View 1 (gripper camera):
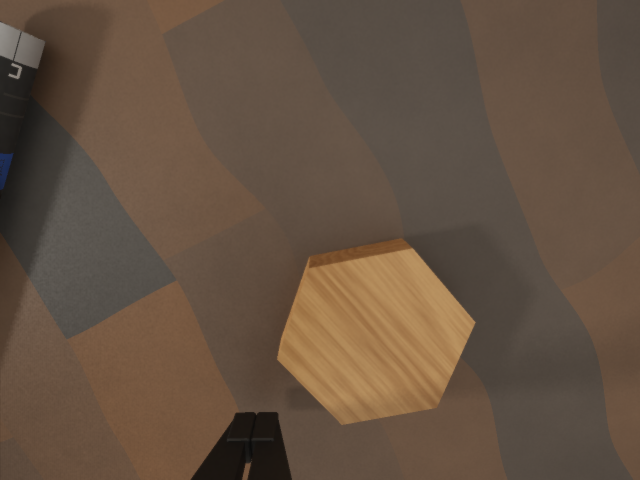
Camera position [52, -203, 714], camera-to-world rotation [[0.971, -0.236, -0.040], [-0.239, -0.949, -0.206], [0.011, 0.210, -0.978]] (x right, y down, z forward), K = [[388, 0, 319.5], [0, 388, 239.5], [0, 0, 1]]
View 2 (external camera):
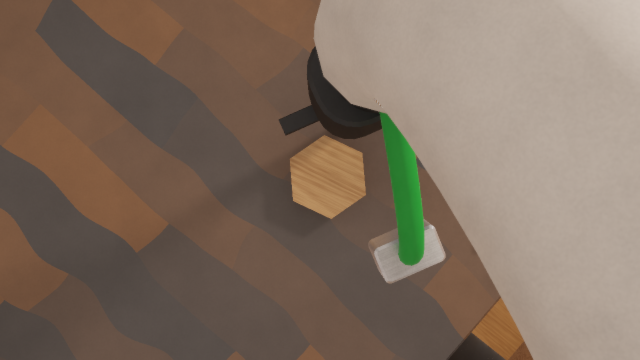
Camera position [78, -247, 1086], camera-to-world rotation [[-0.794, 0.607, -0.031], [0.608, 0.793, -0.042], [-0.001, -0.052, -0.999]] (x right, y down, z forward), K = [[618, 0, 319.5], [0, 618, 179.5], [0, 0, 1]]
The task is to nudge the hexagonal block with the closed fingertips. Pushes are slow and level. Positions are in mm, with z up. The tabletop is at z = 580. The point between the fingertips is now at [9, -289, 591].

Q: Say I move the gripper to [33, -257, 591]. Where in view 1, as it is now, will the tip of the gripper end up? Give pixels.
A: [299, 328]

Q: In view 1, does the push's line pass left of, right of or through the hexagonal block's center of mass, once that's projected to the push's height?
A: Left of it

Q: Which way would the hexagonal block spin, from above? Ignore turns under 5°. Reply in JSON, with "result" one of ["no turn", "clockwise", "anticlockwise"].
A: {"result": "clockwise"}
